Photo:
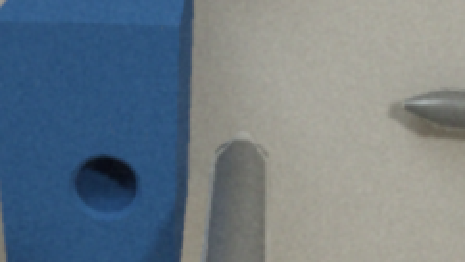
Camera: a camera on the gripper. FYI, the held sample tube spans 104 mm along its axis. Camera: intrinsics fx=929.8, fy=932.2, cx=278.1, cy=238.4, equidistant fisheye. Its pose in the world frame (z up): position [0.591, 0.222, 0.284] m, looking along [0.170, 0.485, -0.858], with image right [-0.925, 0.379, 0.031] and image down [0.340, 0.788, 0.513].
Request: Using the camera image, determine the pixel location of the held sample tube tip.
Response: [242, 137]
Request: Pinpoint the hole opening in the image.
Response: [105, 188]
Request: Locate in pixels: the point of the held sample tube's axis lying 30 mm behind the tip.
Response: [237, 223]
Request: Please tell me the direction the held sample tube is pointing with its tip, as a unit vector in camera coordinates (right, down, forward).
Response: [0.00, -0.60, 0.80]
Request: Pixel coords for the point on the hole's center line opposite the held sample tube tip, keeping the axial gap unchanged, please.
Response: [105, 188]
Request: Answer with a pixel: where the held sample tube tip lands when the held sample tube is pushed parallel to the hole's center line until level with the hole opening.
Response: [242, 136]
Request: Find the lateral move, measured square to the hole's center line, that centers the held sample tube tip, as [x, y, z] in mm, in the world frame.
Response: [31.8, -0.8, 0.0]
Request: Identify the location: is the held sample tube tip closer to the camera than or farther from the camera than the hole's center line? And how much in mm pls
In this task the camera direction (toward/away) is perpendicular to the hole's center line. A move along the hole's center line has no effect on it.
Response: closer, 16.9 mm
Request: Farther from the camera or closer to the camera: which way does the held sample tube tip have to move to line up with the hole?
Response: farther
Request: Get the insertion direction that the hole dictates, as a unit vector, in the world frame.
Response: [0.00, 0.00, -1.00]
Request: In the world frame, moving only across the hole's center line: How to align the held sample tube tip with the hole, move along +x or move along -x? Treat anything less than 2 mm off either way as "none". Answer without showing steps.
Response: +x
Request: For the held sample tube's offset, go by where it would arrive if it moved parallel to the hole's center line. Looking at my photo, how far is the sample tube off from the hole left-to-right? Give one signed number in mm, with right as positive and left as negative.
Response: +27.0 mm
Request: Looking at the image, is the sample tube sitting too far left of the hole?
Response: No
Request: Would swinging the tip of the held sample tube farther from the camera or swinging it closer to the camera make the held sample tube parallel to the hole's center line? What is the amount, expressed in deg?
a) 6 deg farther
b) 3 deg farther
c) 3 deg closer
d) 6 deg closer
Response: a
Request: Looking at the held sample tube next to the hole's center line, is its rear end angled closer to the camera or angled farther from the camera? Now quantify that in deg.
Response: farther, 6 deg
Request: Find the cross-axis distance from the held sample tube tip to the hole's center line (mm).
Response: 31.8 mm
